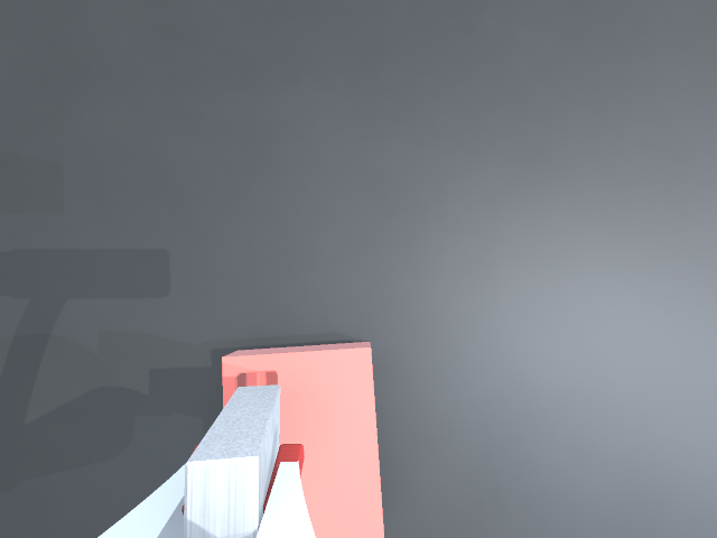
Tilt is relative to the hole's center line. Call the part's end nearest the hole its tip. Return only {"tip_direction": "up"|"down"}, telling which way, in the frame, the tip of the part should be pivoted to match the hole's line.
{"tip_direction": "down"}
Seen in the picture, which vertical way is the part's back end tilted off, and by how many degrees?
Down, 3.4°
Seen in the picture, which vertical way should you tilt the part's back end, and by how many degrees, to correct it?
Up, 3.4°
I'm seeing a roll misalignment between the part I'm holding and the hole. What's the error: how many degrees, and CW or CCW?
3.9° CW
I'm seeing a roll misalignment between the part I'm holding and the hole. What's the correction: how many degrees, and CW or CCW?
3.9° CCW
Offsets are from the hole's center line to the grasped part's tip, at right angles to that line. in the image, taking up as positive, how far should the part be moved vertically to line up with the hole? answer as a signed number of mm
+2 mm
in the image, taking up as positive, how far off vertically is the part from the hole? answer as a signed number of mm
-2 mm
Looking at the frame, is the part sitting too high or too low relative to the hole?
Too low
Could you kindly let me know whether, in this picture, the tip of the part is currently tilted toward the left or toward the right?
The tip is tilted toward the left.
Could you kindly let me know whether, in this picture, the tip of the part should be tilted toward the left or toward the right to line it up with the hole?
The tip should be tilted toward the right.
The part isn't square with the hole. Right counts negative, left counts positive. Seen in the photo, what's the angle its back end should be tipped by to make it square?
9.6°
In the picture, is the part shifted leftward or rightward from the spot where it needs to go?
It's shifted rightward.
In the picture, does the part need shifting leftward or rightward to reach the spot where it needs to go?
It needs shifting leftward.
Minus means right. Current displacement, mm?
-5 mm
